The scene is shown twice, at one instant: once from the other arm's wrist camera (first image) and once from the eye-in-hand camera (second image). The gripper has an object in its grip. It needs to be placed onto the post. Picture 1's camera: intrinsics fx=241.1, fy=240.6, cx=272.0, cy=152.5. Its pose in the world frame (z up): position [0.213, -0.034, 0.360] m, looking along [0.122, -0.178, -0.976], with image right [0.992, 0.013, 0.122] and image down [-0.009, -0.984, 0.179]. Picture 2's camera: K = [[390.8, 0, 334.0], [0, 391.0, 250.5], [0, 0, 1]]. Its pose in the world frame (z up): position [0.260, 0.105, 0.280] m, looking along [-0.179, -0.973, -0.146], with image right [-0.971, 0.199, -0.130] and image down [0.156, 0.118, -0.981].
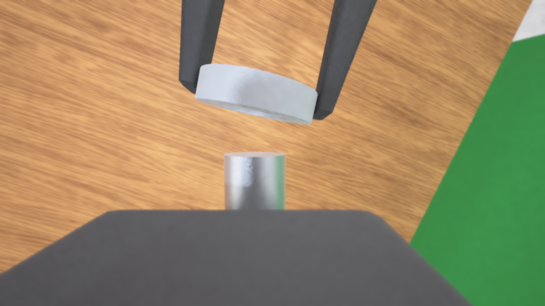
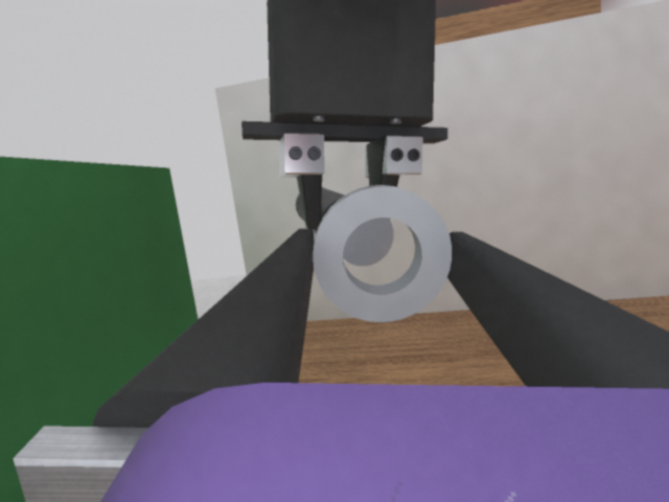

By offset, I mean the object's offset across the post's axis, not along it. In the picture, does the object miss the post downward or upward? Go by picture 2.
It misses downward in the picture.

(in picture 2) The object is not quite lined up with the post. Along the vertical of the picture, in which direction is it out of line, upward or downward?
Downward

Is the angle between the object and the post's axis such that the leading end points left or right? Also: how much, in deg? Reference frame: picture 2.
Right, 11.8°

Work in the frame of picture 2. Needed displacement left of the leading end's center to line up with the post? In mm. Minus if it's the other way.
0

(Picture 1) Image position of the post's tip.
(255, 154)

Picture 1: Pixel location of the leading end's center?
(254, 112)

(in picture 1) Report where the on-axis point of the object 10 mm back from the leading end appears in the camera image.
(259, 89)

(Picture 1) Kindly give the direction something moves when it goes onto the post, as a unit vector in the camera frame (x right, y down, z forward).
[0.00, 1.00, 0.08]

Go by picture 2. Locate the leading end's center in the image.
(378, 249)

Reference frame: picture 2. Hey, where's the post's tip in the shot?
(364, 236)

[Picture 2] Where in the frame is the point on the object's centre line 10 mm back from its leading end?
(381, 255)

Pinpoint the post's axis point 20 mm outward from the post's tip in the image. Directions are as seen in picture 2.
(380, 246)

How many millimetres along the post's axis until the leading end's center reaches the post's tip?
17 mm

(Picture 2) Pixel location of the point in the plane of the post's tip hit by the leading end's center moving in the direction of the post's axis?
(365, 241)

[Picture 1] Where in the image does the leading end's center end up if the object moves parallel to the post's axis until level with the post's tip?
(254, 153)
